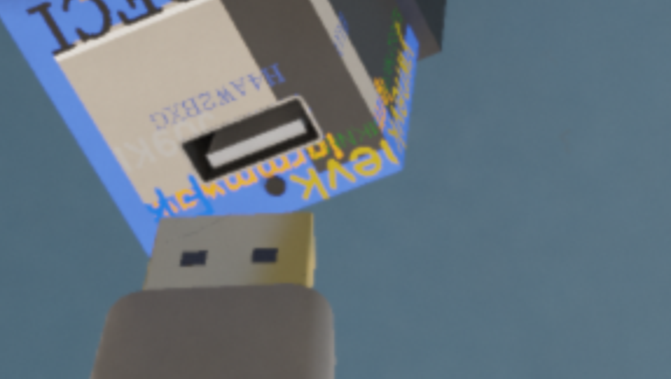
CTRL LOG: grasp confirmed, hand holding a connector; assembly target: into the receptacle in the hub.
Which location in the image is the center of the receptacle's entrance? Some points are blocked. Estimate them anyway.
[250, 140]
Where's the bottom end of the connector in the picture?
[237, 236]
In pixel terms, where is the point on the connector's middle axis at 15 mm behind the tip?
[218, 366]
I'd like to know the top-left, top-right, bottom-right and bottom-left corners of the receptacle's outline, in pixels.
[179, 143], [298, 96], [321, 138], [203, 183]
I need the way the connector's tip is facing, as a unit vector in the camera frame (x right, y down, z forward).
[-0.07, -0.35, 0.94]
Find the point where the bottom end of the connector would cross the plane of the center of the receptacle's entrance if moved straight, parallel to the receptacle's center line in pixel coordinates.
[273, 111]
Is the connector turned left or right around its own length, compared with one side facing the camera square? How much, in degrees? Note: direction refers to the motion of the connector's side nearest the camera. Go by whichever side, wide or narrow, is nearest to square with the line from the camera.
Left, 10°
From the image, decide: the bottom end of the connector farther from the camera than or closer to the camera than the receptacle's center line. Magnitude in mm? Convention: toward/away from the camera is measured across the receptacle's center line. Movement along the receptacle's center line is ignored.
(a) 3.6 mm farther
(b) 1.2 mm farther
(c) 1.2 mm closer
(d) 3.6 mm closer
d
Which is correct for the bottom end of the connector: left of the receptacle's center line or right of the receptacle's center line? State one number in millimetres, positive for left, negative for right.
-1.3
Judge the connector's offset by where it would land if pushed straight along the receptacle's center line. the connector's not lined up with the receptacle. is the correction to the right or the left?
to the left
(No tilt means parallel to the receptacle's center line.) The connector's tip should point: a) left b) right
b
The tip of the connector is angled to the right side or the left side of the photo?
It is angled to the left side.
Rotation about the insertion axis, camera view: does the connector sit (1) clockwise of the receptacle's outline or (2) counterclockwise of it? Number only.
1
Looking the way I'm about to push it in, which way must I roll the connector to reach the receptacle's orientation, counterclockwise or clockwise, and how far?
Counterclockwise, 24°.
